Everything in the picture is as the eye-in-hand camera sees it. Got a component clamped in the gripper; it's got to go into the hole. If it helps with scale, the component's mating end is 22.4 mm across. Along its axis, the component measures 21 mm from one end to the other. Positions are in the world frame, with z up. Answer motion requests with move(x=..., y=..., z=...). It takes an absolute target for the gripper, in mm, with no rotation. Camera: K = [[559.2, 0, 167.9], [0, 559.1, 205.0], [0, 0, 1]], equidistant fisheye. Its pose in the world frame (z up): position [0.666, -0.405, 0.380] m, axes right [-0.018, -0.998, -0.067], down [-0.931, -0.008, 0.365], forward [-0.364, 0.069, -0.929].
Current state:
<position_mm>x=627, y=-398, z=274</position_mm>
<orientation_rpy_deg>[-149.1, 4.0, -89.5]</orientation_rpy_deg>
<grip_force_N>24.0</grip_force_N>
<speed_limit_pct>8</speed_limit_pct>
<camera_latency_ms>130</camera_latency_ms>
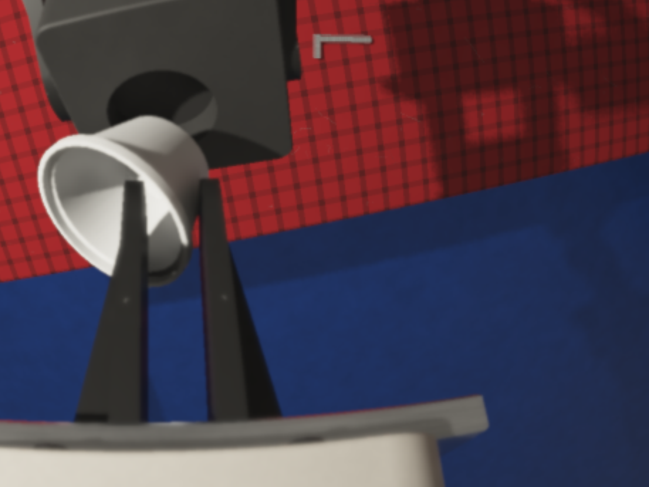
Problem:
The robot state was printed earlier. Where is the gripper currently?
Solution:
x=627, y=-398, z=274
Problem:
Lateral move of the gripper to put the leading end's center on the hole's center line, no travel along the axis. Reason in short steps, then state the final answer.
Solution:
Now at x=627, y=-398, z=274
Move by x=4, y=0, z=3
x: 627 + 4 = 631
y: -398 + 0 = -398
z: 274 + 3 = 277
Final answer: move(x=631, y=-398, z=277)
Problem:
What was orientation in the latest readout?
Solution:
[-149.1, 4.0, -89.5]
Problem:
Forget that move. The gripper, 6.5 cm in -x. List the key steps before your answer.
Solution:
Now at x=627, y=-398, z=274
Move by x=-65, y=0, z=0
x: 627 - 65 = 562
y: -398 + 0 = -398
z: 274 + 0 = 274
Final answer: move(x=562, y=-398, z=274)
